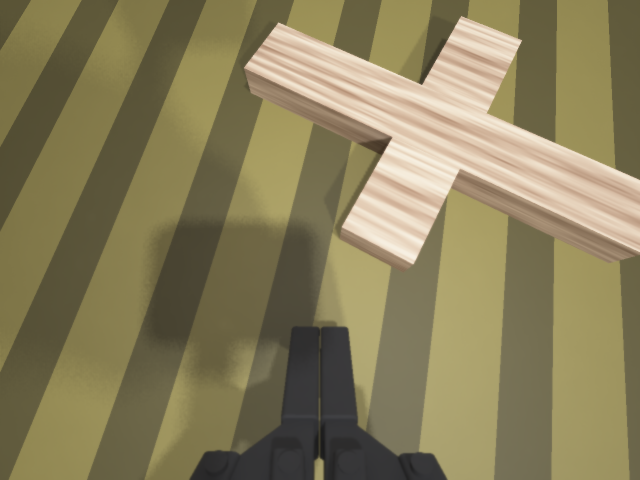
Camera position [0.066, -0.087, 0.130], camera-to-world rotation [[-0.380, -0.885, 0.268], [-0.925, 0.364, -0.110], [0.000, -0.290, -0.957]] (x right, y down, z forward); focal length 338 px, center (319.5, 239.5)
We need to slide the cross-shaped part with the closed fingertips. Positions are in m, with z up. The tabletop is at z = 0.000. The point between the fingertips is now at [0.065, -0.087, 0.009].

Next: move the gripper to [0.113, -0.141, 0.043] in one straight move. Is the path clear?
Yes.
